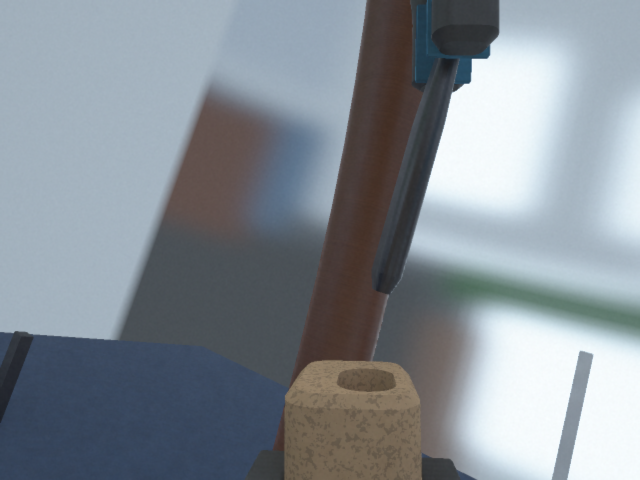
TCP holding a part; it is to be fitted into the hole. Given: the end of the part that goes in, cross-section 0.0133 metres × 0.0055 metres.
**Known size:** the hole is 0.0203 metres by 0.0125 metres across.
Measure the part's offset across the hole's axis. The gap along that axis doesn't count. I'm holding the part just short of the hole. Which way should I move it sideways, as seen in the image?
Left.

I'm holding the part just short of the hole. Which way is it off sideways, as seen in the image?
Right.

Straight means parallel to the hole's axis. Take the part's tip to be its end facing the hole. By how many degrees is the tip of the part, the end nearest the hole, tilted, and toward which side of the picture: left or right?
16° to the left

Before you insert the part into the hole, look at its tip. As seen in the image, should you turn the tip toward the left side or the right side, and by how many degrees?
The right side, 16 degrees

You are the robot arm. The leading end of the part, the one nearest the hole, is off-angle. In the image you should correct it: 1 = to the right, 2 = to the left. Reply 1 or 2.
1
